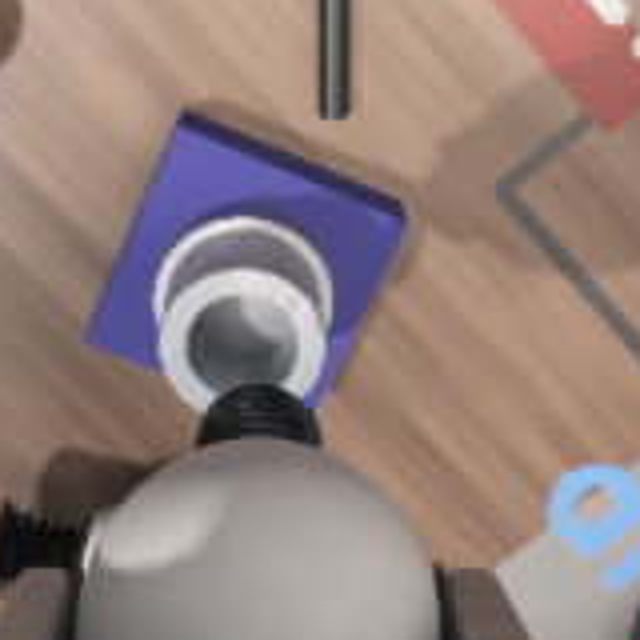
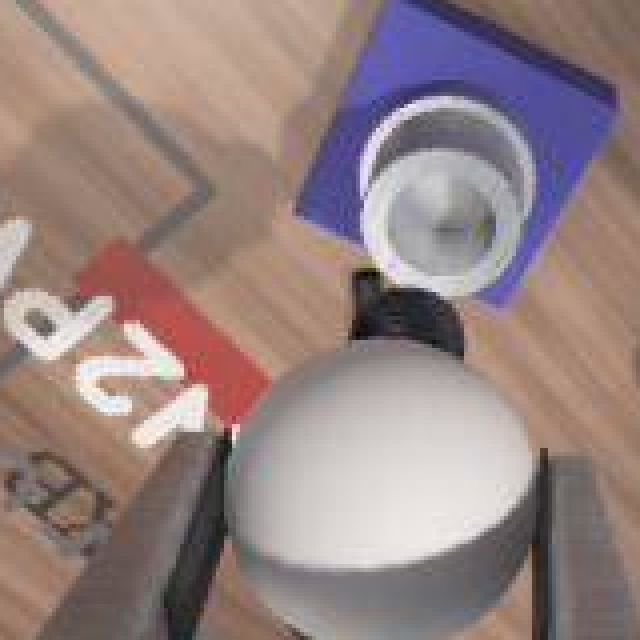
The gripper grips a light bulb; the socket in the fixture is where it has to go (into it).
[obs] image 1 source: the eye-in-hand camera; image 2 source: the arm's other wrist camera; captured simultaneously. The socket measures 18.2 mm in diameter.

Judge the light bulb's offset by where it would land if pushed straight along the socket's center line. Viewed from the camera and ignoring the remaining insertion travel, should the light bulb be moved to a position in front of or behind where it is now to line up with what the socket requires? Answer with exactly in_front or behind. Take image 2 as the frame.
in_front
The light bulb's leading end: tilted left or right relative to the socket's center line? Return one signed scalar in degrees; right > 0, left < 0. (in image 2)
0
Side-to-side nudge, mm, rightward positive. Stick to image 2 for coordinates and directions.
2.4 mm
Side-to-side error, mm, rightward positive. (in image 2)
-2.4 mm
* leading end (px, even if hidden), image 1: (258, 437)
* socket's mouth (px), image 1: (242, 347)
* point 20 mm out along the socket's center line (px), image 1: (240, 407)
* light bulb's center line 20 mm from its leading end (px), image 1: (258, 522)
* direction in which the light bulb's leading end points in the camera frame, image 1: [0.00, -0.25, 0.97]
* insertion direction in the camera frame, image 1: [0.00, -0.25, 0.97]
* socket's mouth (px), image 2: (440, 226)
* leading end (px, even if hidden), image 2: (408, 334)
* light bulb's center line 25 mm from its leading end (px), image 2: (392, 431)
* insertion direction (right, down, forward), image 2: [0.08, -0.59, 0.80]
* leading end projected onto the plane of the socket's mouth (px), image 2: (424, 237)
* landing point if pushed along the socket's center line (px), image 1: (258, 335)
